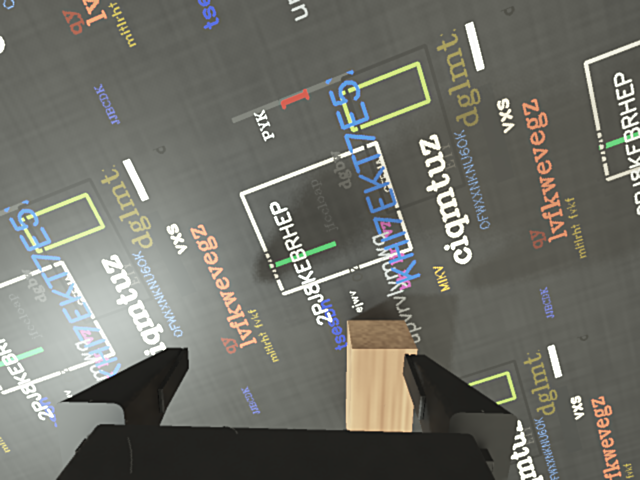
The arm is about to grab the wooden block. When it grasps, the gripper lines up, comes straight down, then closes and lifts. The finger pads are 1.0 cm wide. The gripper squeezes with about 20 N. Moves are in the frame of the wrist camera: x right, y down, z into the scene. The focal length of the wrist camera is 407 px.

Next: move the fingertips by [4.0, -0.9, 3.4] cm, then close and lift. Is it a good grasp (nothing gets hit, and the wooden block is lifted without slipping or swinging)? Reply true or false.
true

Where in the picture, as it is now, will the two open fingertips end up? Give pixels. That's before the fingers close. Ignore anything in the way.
[287, 320] and [466, 325]
